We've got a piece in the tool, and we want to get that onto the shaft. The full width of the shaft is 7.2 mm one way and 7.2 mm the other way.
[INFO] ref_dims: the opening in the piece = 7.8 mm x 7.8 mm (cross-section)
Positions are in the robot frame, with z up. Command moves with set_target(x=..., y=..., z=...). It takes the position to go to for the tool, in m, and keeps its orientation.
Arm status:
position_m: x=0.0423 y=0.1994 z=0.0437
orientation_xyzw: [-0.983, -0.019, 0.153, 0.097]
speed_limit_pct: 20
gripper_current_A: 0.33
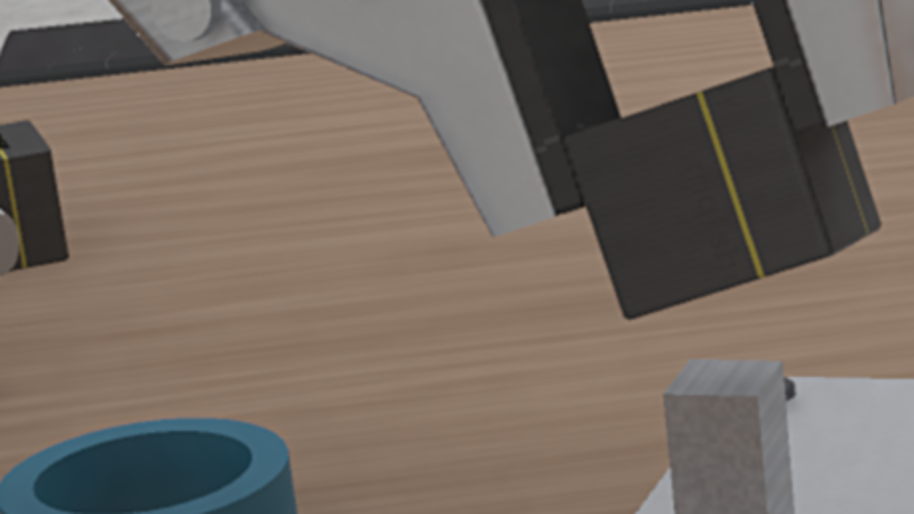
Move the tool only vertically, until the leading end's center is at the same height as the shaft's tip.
set_target(x=0.0423, y=0.1994, z=0.0347)

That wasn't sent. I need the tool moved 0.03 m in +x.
set_target(x=0.0723, y=0.1994, z=0.0437)
